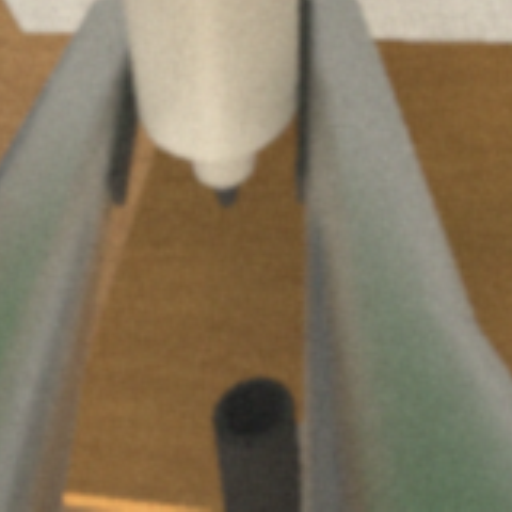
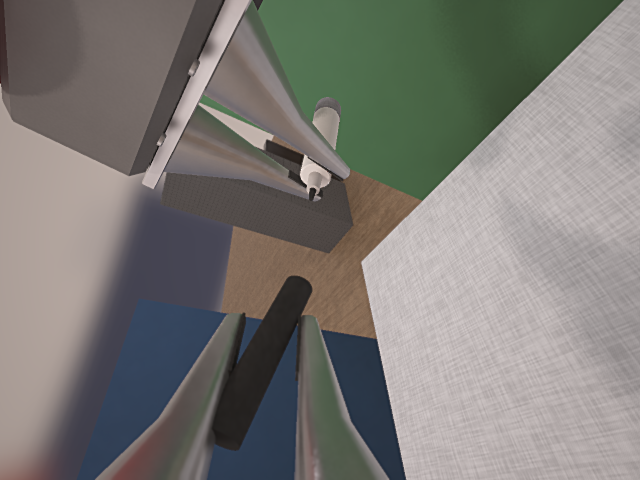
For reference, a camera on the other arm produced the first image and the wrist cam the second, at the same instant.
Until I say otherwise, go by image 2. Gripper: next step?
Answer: Swing the held cap's back end 13 deg right and 14 deg away from the camera, pivoting on its leading end. Shift the held cap 1.6 mm left. Then guide it straight on.
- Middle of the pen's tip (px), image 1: (227, 198)
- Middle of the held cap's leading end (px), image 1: (253, 409)
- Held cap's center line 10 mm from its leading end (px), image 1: (261, 476)
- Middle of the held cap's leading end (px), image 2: (299, 285)
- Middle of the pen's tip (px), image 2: (311, 199)
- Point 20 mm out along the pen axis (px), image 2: (304, 236)
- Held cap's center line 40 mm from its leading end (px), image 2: (241, 396)
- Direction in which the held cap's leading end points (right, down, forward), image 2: [0.30, -0.59, 0.75]
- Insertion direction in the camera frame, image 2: [0.12, -0.80, 0.59]
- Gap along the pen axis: 41.5 mm
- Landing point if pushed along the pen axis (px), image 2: (314, 199)
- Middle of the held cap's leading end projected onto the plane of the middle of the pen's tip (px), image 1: (237, 186)
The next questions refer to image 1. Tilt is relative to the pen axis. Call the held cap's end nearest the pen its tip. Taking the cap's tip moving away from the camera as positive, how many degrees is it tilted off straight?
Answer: 19°
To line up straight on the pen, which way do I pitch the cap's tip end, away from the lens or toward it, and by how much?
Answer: Toward the lens, 19°
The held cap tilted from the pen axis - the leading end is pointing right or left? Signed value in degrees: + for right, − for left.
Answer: -2
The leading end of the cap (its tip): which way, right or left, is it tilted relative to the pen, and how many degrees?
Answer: Left, 2°
